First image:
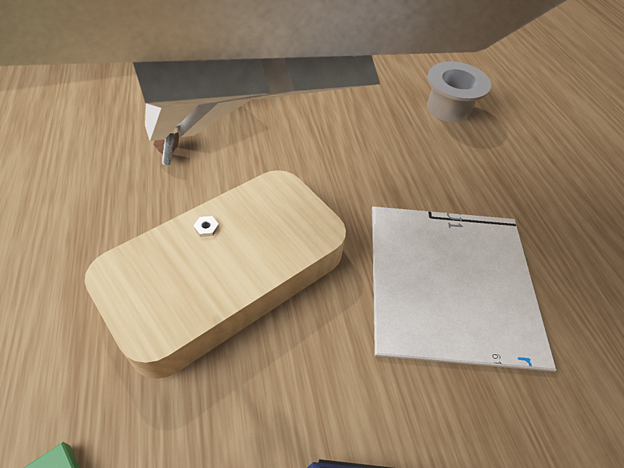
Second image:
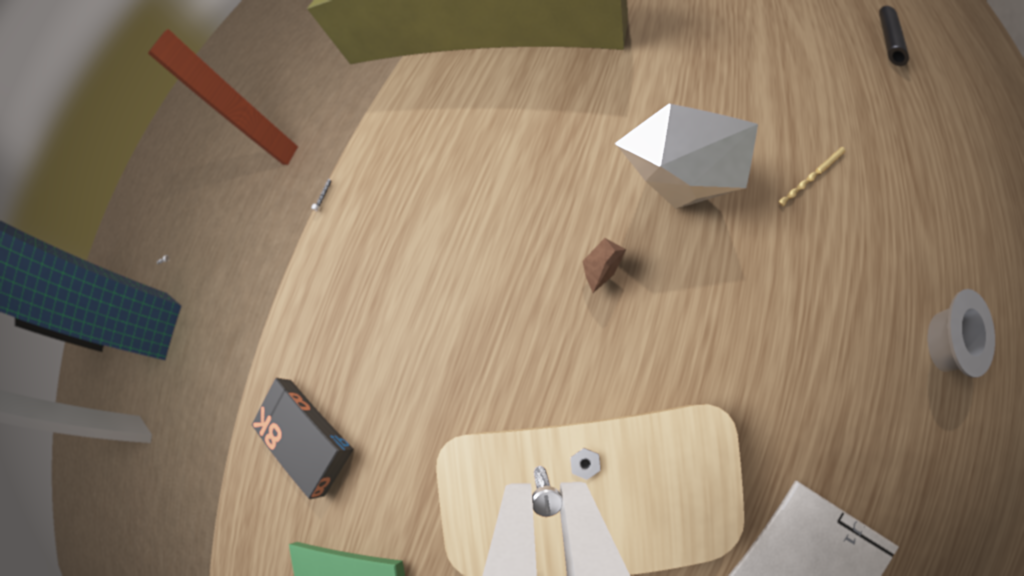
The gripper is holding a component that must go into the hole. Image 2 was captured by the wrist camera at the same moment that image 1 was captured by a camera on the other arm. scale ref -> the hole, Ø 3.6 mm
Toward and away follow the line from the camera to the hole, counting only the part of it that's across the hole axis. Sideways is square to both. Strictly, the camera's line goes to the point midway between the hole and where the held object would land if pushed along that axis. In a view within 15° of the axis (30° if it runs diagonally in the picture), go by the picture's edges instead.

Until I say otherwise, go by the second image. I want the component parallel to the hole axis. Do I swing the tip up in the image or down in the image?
down
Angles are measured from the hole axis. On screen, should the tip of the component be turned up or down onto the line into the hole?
down
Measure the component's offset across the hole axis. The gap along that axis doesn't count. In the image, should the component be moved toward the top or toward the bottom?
Bottom
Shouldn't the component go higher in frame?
No
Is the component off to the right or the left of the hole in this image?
The left
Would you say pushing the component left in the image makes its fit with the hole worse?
Yes
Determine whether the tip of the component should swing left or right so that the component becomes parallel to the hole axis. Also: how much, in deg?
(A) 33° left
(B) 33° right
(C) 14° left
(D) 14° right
D
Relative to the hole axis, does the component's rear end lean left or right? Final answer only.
right
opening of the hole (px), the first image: (206, 224)
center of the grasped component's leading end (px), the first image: (166, 162)
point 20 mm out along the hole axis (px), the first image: (198, 193)
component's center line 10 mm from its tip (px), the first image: (169, 142)
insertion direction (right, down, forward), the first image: [-0.06, 0.60, 0.80]
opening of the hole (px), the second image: (585, 464)
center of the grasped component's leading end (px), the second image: (539, 471)
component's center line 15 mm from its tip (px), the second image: (545, 495)
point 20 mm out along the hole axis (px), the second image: (580, 474)
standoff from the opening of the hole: 37.1 mm
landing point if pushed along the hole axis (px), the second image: (560, 453)
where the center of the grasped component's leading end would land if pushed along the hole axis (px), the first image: (184, 226)
